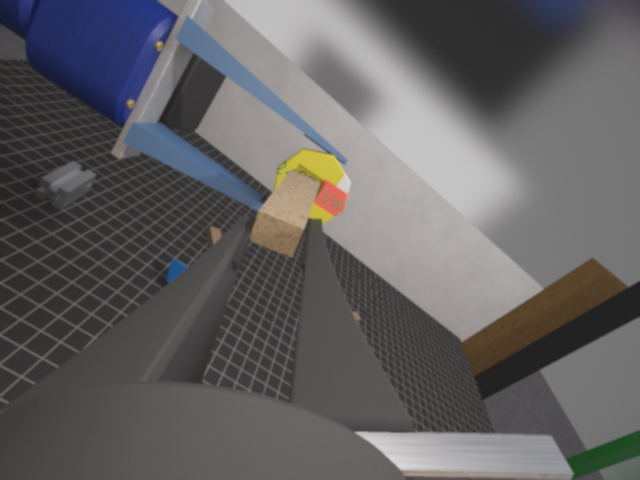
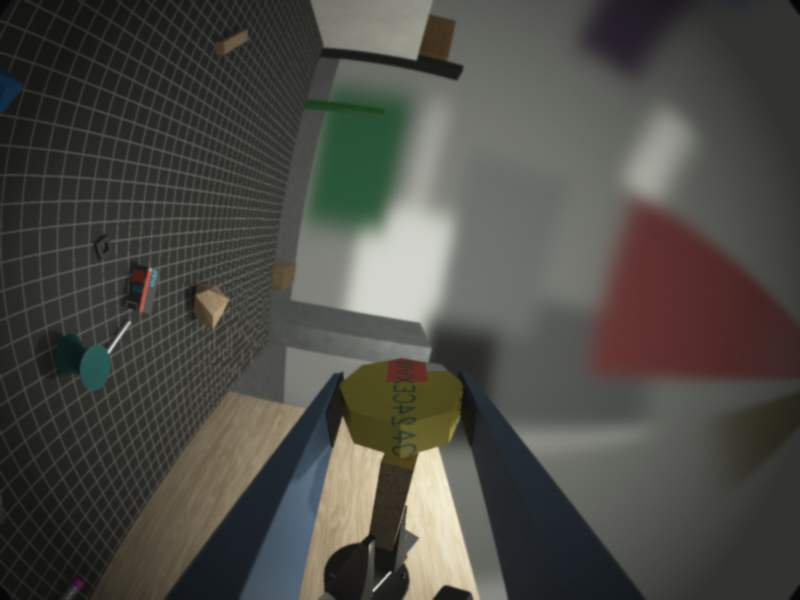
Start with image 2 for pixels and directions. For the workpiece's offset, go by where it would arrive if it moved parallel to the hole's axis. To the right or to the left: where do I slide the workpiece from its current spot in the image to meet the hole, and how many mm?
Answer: To the right, 1 mm

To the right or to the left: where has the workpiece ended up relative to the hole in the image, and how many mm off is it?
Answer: To the left, 1 mm

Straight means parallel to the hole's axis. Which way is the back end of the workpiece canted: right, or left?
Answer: It's canted left.

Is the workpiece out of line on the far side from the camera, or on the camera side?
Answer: On the camera side, 2 mm.

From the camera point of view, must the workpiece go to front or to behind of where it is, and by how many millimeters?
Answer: To behind, 2 mm

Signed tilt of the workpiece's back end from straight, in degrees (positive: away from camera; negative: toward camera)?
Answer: -2°

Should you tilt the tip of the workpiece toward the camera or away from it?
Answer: toward
